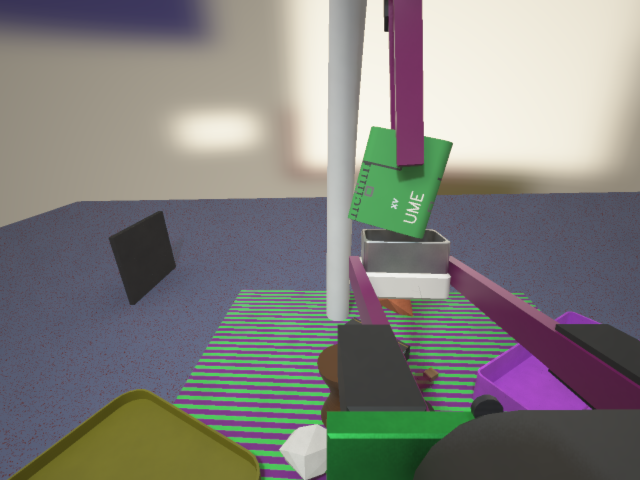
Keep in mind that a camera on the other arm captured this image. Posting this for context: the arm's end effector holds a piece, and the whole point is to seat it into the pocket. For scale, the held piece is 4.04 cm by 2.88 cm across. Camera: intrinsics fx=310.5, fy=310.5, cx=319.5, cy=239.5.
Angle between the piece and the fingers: 18°
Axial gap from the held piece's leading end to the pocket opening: 5.5 mm
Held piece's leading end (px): [385, 225]
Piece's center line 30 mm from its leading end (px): [401, 171]
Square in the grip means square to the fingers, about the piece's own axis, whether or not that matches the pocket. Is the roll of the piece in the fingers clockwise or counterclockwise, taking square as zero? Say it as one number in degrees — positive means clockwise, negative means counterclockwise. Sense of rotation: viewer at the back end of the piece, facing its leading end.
7
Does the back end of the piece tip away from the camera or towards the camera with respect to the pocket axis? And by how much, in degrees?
Away, 4°
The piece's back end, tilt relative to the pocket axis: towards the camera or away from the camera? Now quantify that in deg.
Away, 4°
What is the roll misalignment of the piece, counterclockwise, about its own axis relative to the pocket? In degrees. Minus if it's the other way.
-13
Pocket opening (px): [402, 235]
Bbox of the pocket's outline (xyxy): [363, 229, 448, 242]
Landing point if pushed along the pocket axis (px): [385, 235]
